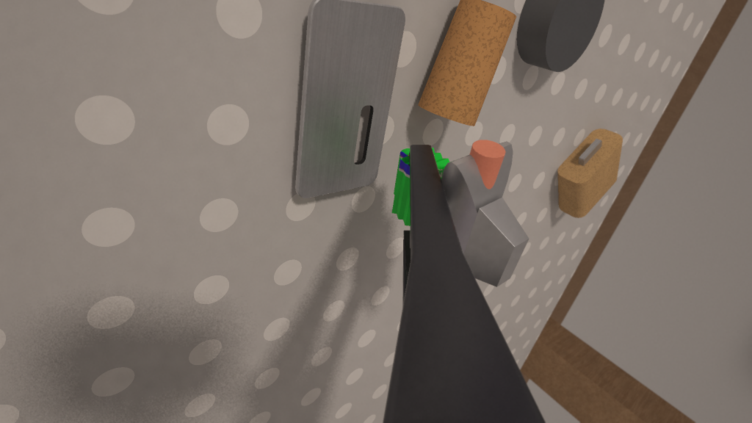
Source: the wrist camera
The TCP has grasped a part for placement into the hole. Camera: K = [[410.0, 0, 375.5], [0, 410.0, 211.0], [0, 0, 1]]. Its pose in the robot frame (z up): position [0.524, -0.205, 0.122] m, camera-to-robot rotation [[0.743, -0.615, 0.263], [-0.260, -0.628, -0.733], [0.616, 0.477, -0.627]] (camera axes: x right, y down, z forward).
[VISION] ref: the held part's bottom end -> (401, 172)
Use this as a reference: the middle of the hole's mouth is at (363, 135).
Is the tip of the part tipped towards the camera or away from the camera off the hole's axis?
Towards
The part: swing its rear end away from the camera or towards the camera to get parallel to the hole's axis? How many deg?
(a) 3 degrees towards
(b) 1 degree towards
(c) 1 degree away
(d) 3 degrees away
a
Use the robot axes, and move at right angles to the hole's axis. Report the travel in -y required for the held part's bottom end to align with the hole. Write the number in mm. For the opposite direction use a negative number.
-13.6
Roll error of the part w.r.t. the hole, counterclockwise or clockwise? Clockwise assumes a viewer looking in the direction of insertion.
Counterclockwise
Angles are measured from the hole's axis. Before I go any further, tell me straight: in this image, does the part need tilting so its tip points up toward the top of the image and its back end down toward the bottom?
No
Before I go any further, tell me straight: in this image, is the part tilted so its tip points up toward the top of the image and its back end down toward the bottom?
Yes
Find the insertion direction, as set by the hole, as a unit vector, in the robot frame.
[0.00, 0.00, -1.00]
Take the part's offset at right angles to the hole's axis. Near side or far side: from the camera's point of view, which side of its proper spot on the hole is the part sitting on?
Far side
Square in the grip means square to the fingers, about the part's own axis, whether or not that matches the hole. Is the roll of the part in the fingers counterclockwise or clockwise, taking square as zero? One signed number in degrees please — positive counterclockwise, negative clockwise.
-7
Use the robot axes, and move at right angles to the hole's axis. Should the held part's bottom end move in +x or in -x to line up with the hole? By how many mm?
2.7 mm -x
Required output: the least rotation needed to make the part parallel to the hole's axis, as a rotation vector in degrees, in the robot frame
[-5, 4, 0]
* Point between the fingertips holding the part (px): (415, 195)
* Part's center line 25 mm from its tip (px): (445, 208)
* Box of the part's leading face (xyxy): [393, 148, 408, 194]
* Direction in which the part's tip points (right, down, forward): [-0.59, -0.57, 0.57]
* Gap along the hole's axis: 14.5 mm
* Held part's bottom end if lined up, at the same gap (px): (387, 150)
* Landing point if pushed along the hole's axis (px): (377, 157)
